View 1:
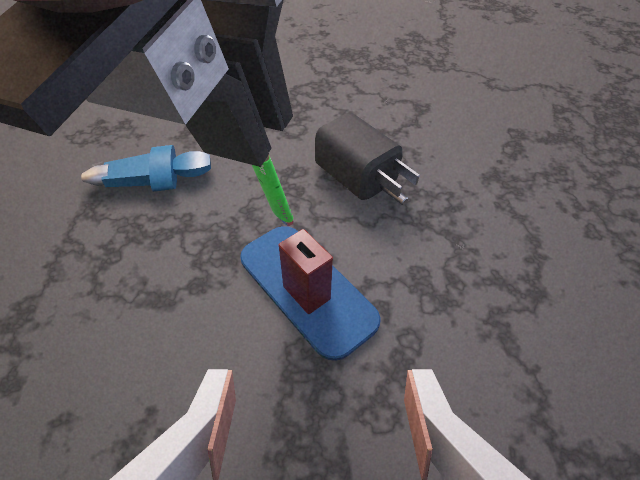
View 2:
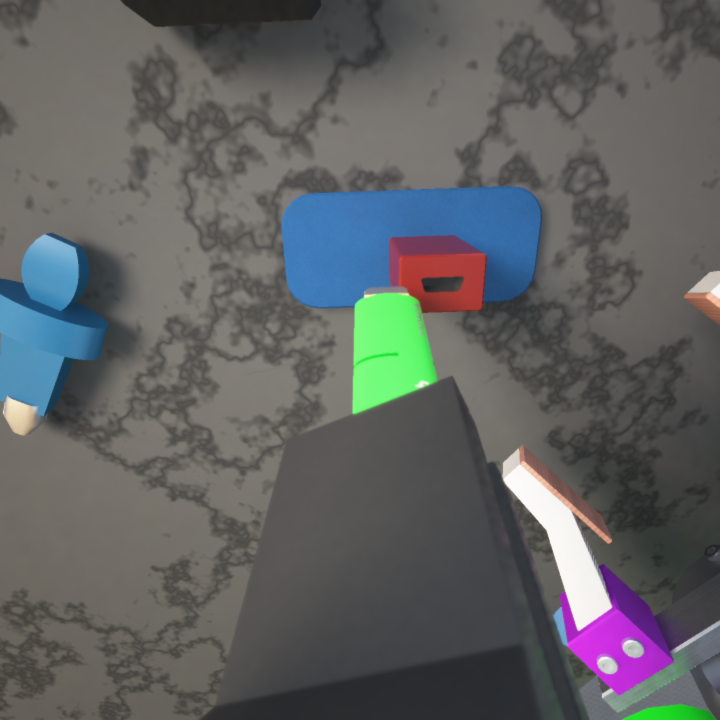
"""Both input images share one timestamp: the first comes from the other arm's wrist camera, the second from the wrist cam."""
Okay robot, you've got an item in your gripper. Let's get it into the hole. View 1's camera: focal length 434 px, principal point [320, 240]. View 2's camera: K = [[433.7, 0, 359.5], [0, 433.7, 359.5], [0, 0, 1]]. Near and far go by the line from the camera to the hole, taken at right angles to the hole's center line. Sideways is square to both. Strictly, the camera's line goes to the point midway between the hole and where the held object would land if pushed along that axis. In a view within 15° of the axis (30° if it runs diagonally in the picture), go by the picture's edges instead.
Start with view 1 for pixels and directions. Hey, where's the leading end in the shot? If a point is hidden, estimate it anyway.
[285, 220]
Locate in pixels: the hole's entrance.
[305, 250]
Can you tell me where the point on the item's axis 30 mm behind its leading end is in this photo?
[264, 170]
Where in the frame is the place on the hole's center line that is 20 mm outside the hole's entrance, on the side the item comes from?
[304, 216]
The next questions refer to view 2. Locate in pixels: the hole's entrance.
[442, 284]
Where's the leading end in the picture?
[385, 291]
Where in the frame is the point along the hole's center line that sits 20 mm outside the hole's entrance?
[463, 311]
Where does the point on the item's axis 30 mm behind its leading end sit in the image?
[395, 380]
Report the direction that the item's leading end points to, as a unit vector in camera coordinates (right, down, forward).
[0.00, -0.58, 0.82]
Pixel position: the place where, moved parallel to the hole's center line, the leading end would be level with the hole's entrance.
[384, 285]
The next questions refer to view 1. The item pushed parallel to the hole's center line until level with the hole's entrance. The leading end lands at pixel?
[286, 230]
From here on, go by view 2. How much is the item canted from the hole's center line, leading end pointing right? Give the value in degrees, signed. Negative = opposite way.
7
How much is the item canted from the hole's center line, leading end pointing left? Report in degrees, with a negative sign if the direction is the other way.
-7
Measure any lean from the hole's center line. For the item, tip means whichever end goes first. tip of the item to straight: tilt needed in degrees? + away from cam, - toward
+10°
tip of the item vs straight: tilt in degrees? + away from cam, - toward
-10°
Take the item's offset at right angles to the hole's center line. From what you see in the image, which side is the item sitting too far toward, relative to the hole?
The left
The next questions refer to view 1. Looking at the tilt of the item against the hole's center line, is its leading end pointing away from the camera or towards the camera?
away
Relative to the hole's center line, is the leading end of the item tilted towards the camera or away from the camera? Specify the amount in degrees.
away, 6 degrees
